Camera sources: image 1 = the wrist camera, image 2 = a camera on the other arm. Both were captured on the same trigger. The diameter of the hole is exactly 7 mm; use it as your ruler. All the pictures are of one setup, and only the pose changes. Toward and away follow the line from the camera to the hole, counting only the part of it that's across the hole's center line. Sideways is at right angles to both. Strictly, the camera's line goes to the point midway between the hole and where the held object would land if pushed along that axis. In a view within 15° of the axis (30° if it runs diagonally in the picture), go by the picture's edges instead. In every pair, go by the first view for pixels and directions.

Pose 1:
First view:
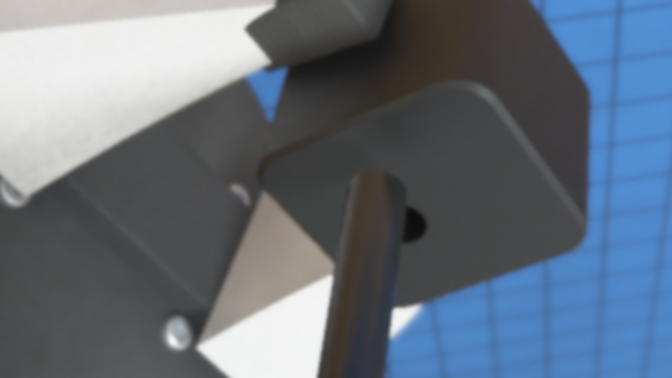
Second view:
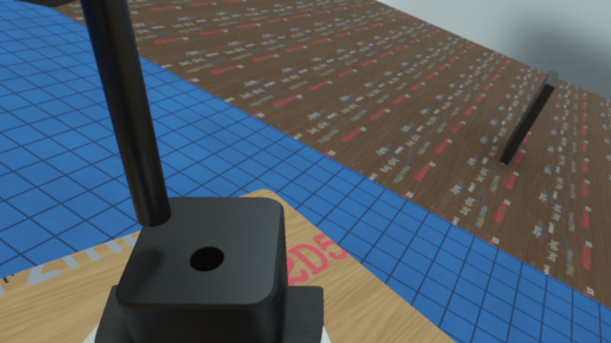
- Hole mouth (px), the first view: (399, 223)
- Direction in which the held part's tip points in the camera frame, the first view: [-0.02, -0.71, 0.71]

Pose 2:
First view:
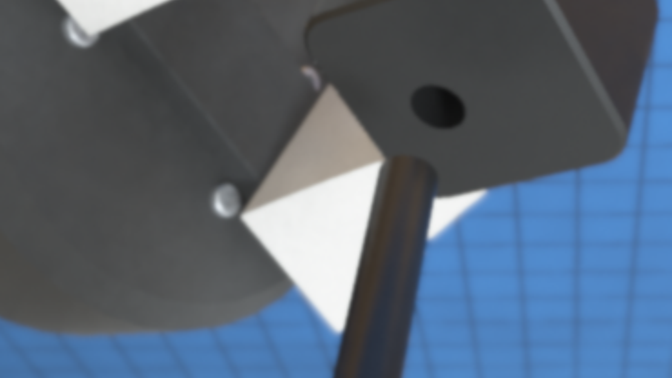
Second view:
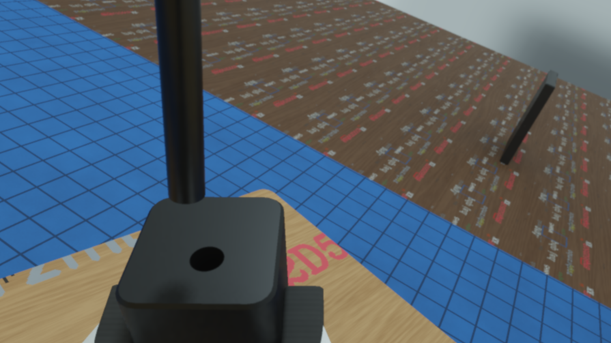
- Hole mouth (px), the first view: (438, 107)
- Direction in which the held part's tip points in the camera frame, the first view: [0.05, -0.75, 0.66]

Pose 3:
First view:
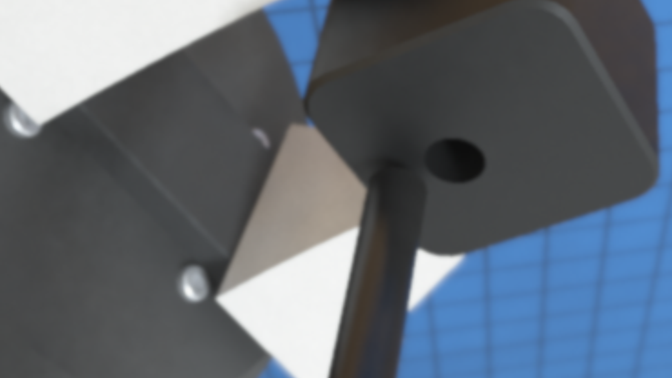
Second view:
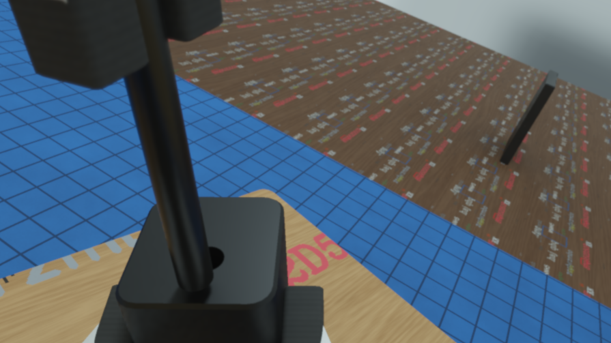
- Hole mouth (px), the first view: (455, 161)
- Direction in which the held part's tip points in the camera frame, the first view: [0.03, -0.72, 0.70]
